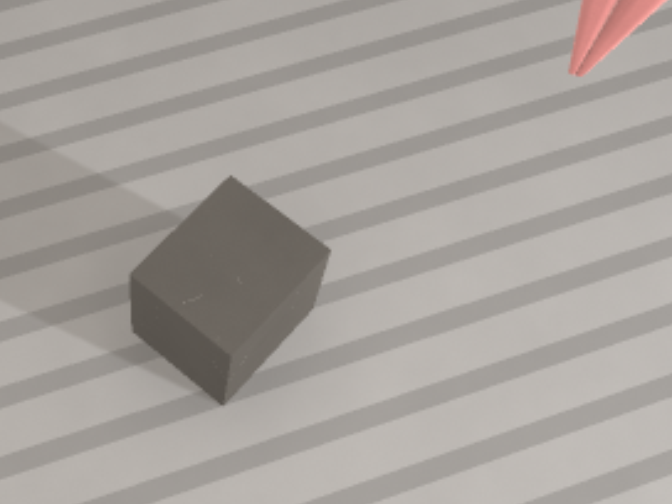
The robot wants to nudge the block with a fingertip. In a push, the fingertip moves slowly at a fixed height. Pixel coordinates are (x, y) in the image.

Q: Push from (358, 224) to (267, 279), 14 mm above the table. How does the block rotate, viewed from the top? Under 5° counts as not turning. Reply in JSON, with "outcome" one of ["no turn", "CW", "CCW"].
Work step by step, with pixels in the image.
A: In the image, it goes mostly left.
The center of mass is at (226, 292). Projected to the push's height, it's at (225, 303).
The push's line passes through the center of mass.
Pushing left, through the center of mass, slides it with almost no turn.
Answer: {"outcome": "no turn"}
